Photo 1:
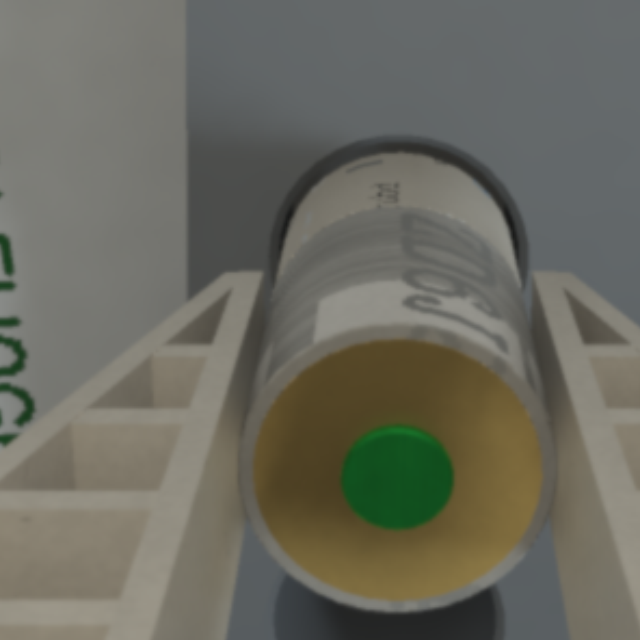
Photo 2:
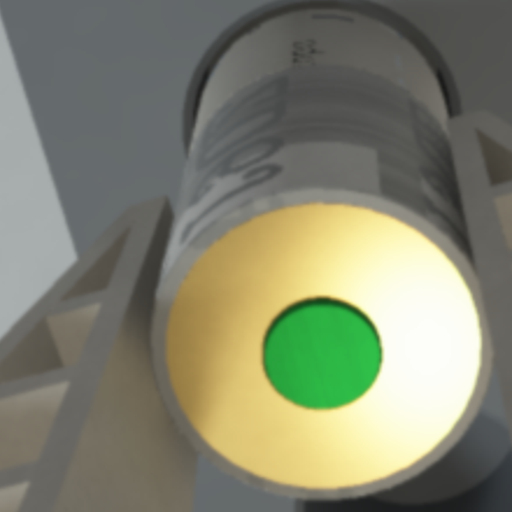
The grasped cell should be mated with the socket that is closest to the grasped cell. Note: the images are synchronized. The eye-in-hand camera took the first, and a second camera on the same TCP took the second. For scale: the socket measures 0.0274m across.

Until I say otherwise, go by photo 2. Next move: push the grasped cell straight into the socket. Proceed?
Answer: Yes. It's lined up and straight, so slide it straight in.
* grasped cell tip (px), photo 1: [398, 262]
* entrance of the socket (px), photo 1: [398, 260]
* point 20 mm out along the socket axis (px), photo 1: [399, 328]
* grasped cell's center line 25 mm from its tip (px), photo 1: [397, 350]
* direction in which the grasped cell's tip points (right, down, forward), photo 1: [0.00, -0.28, 0.96]
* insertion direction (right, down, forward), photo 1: [0.00, -0.28, 0.96]
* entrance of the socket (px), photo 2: [322, 128]
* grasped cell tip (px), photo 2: [322, 127]
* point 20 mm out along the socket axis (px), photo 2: [322, 200]
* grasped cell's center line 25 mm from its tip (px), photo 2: [322, 219]
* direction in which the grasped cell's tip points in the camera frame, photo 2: [0.00, -0.28, 0.96]
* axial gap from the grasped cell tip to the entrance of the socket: 0.2 mm
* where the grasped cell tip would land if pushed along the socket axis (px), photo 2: [322, 126]
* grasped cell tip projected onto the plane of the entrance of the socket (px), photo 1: [398, 261]
